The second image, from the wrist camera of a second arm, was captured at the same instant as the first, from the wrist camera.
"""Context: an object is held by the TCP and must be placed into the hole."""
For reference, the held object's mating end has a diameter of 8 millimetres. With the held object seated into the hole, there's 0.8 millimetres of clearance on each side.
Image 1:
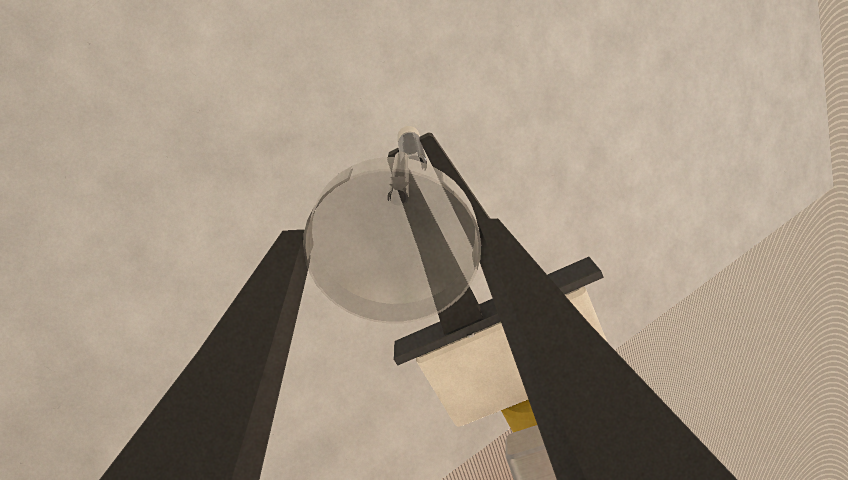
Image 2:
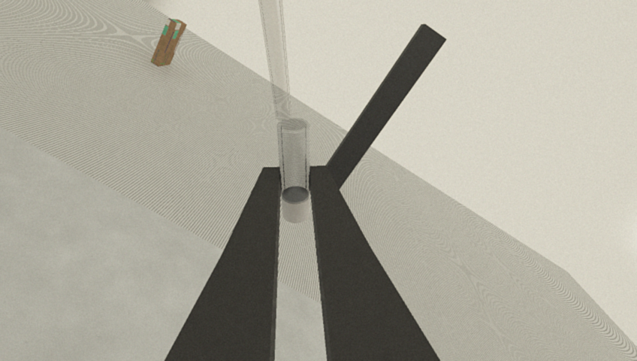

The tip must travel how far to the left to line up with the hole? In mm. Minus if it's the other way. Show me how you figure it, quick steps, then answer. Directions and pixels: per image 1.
Tip at (401, 158), hole at (414, 165)
Gap along the axis ≈ 0.4 mm
Pushed straight in, it lands at (401, 157)
Its miss has a component of 11.2 px to the left
Scale that way ≈ 2.11 px/mm
Offset = 11.2 / 2.11 = 5.3 mm
Final answer: -5.3
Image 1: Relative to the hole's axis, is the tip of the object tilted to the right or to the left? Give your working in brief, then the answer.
Tip at (401, 158)
50 mm back along its center line: (397, 200)
If it were straight, that would be at (407, 201)
The difference has a component of 9.7 px to the left
At about 2.64 px/mm, that's 9.7 / 2.64 = 3.7 mm
Its back end leans asin(3.7 / 50) = 4° that way, so its tip points to the right
Final answer: right
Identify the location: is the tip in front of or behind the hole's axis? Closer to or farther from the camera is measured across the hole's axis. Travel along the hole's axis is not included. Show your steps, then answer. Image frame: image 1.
Image 1: tip at (401, 158), hole at (414, 165)
Image 2: tip at (283, 116), hole at (293, 124)
Let g be the gap along the axis, d the offset away from image 1's camera, and s the offset to the right in image 1
s ≈ -5.3 mm
In image 1 it looks -4.3 mm out along the axis: 0.35 g + 0.94 d + 0.03 s = -4.3
In image 2 it looks 3.1 mm out along the axis: 0.89 g - 0.44 d - 0.14 s = 3.1
Solving: g = 0.4 mm, d = -4.6 mm
Final answer: in front
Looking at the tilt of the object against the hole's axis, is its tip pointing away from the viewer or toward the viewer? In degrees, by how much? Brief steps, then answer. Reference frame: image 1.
Tip at (401, 158)
50 mm back along its center line: (397, 200)
If it were straight, that would be at (407, 201)
The difference has a component of 2.4 px toward the viewer
At about 2.42 px/mm, that's 2.4 / 2.42 = 1.0 mm
Its back end leans asin(1.0 / 50) = 1° that way, so its tip points away from the viewer
Final answer: away, 1°
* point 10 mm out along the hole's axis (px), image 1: (415, 172)
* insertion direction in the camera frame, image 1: [-0.09, -0.48, 0.87]
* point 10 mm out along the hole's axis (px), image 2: (292, 100)
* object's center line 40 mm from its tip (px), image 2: (270, 5)
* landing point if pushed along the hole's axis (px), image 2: (283, 117)
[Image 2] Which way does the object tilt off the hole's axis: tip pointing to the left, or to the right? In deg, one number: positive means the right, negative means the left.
4
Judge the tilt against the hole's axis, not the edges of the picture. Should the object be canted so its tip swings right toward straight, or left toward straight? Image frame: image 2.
Left
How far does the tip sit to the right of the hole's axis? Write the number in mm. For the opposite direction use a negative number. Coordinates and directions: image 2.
-3.6
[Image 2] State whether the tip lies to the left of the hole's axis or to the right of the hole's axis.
left
